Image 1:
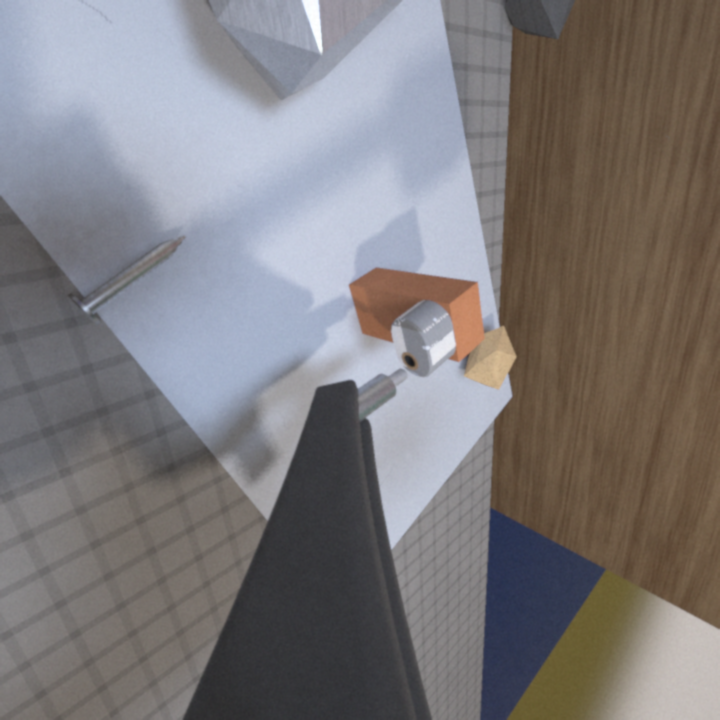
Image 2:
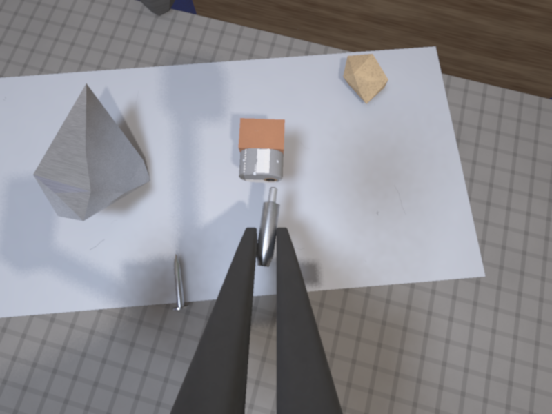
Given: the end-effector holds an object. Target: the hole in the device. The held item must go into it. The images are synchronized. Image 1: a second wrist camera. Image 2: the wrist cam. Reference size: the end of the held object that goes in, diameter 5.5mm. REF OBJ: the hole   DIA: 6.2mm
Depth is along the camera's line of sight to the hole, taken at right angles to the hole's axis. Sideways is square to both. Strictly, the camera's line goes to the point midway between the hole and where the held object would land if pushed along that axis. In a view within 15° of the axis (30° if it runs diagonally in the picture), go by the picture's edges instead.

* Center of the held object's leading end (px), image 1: (403, 373)
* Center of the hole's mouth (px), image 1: (409, 361)
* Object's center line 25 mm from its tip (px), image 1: (362, 402)
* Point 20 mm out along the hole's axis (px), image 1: (378, 387)
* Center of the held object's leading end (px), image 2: (273, 187)
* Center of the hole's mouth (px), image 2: (270, 179)
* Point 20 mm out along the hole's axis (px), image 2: (269, 209)
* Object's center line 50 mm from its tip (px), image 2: (263, 264)
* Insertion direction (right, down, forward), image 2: [0.04, -0.98, 0.18]
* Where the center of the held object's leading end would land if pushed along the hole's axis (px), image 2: (274, 179)
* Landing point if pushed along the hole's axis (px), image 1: (412, 366)

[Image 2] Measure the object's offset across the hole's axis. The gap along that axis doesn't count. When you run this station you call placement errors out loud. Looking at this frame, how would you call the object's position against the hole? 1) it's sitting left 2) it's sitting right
2

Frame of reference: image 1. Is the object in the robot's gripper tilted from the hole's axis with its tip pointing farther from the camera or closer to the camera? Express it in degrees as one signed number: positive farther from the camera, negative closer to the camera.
+4

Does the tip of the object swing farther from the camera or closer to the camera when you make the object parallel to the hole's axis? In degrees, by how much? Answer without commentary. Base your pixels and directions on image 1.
Closer, 4°
